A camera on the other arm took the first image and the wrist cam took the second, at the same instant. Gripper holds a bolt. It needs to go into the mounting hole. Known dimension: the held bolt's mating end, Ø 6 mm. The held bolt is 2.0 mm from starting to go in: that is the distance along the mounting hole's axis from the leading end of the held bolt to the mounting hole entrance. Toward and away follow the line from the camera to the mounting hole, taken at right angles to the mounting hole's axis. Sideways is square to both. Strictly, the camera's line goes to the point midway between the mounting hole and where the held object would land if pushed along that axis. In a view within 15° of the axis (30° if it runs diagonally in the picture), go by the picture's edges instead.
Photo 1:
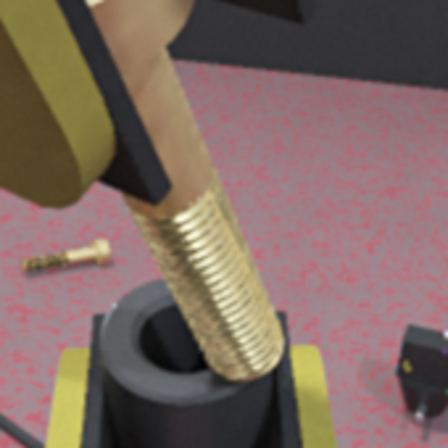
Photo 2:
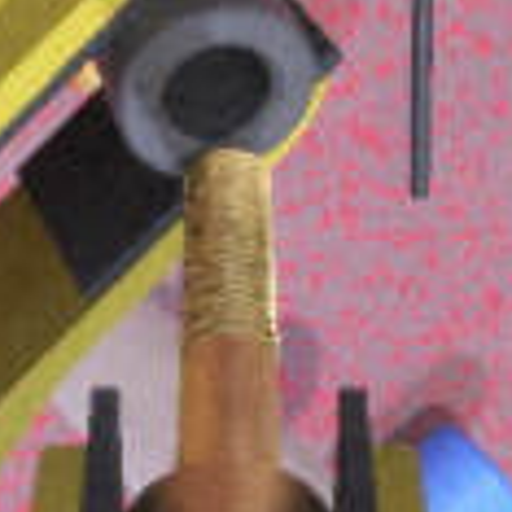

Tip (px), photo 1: x=245, y=347
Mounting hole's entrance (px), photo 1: x=186, y=332
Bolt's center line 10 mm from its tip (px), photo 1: x=210, y=272
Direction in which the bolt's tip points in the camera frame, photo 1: [0.29, 0.58, 0.76]
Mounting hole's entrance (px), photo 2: x=219, y=98
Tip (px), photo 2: x=228, y=184
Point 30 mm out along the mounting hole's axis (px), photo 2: x=374, y=414
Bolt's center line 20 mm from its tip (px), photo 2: x=228, y=373
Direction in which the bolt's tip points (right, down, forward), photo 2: [0.02, -0.61, 0.79]
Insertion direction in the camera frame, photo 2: [-0.27, -0.65, 0.71]
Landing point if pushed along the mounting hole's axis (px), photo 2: x=220, y=166
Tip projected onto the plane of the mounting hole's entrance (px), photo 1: x=245, y=365
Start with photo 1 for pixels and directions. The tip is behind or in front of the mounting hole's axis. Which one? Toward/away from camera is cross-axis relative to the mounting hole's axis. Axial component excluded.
In front
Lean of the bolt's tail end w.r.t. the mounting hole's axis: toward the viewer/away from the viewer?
Toward
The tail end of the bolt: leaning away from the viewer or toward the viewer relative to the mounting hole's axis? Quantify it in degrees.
10 degrees toward
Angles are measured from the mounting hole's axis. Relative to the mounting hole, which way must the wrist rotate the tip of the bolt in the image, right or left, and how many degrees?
Left, 14 degrees
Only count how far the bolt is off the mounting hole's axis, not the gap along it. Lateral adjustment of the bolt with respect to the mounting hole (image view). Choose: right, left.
Left
